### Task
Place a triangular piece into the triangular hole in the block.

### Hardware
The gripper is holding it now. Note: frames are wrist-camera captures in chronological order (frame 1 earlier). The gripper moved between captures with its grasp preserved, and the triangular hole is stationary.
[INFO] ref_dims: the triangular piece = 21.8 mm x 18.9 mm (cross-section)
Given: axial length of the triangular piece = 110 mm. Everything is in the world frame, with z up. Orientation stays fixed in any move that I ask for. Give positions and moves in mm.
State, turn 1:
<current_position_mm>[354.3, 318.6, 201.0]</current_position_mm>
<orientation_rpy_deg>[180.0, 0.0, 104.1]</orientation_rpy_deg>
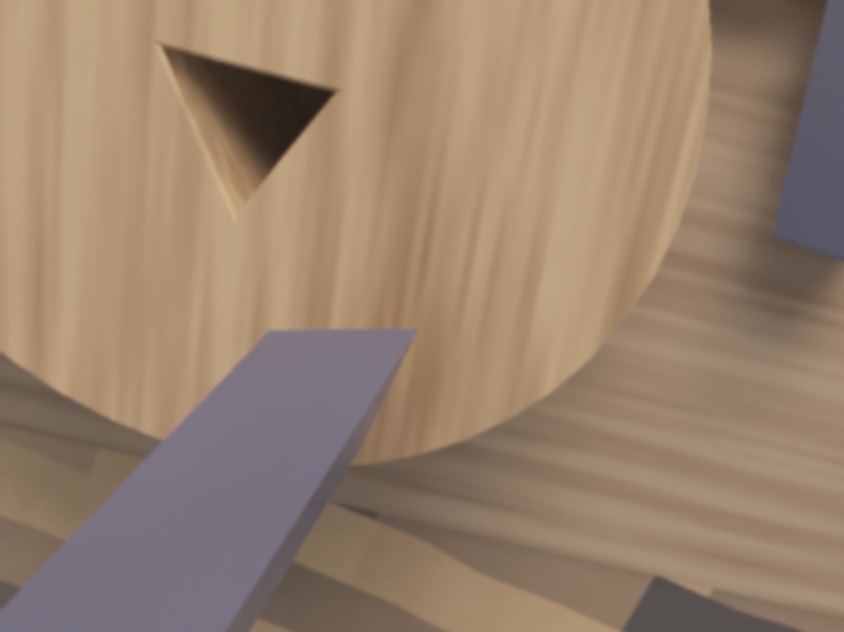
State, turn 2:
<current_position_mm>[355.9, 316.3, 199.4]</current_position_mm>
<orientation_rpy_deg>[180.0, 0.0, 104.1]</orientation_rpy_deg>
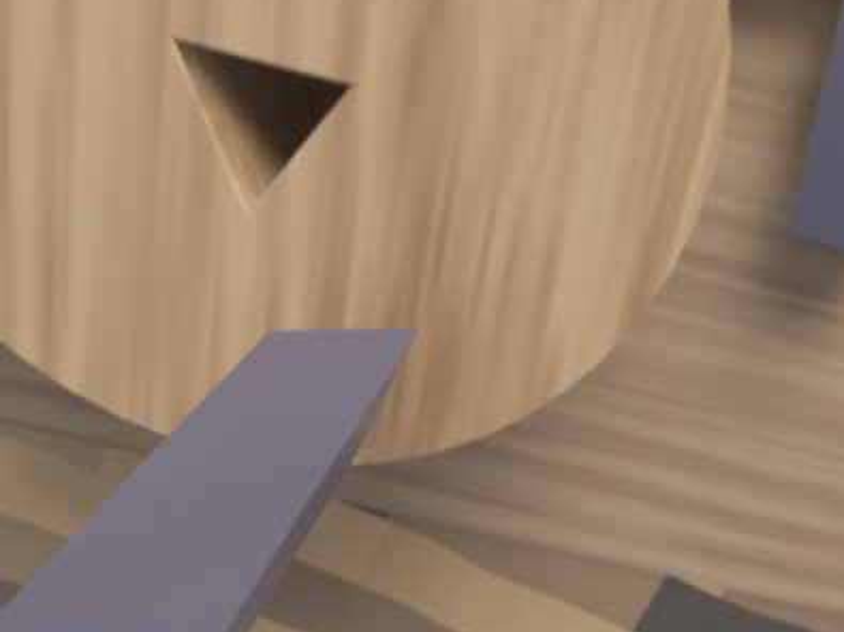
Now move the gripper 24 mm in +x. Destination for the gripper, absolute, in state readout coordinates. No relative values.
[379.9, 316.3, 199.4]
